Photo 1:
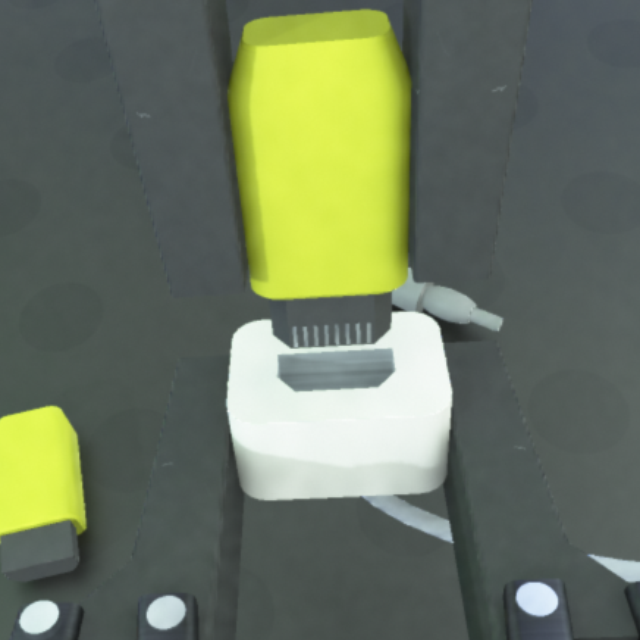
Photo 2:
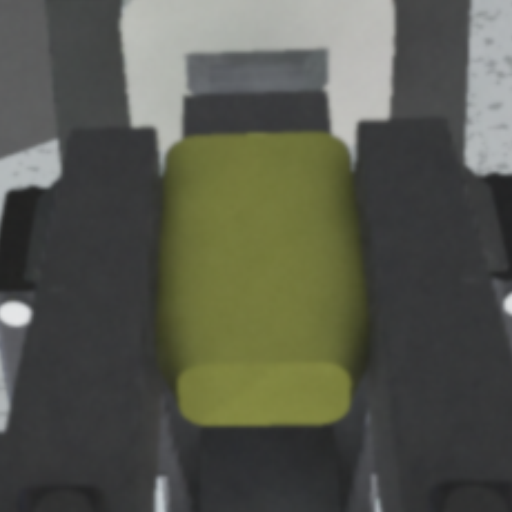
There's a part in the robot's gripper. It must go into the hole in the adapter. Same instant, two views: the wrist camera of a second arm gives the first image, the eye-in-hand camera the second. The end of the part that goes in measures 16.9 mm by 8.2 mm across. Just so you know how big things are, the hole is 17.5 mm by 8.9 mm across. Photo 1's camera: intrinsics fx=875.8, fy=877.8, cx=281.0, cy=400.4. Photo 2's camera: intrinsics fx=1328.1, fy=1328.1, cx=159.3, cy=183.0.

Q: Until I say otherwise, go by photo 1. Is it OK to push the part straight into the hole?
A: Yes. It's lined up and straight, so slide it straight in.
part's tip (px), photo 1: x=331, y=329
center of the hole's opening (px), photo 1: x=335, y=369
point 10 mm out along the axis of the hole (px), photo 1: x=332, y=315
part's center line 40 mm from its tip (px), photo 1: x=316, y=46
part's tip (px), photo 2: x=255, y=118
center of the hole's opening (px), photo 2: x=257, y=80
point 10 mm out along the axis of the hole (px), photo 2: x=258, y=131
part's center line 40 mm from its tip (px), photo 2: x=263, y=378
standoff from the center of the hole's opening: 7.6 mm
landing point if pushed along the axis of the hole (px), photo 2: x=254, y=80
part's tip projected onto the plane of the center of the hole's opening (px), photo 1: x=333, y=370
